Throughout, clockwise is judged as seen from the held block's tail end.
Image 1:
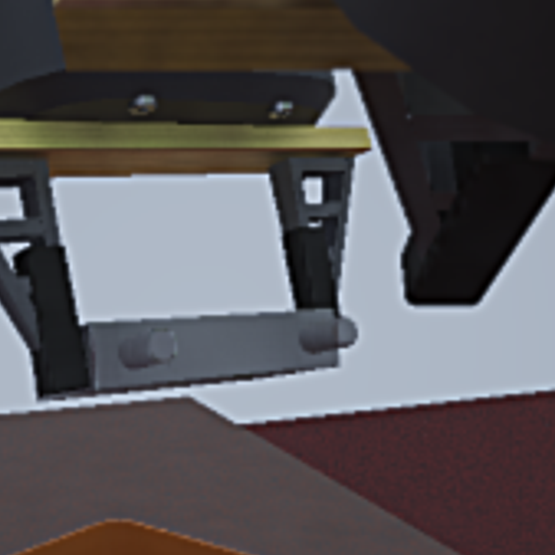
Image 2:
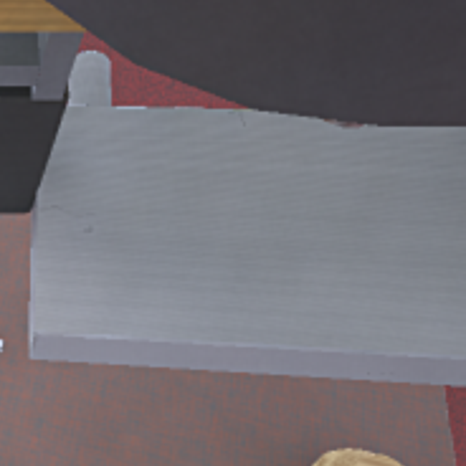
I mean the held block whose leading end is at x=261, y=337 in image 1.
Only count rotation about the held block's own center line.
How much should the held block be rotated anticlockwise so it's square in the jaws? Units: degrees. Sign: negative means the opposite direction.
-5
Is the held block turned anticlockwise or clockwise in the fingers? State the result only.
anticlockwise
